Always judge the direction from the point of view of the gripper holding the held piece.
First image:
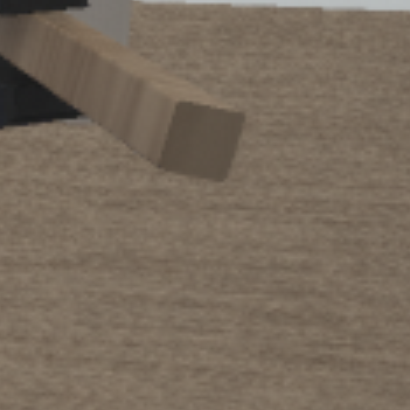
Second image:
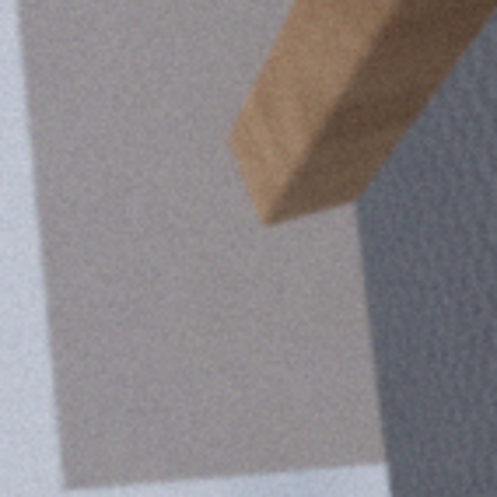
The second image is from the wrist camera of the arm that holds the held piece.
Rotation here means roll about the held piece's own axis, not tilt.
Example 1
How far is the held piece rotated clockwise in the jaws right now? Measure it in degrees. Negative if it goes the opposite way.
-18
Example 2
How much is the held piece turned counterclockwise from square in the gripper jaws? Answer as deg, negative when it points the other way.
18
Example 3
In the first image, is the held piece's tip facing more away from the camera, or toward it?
toward
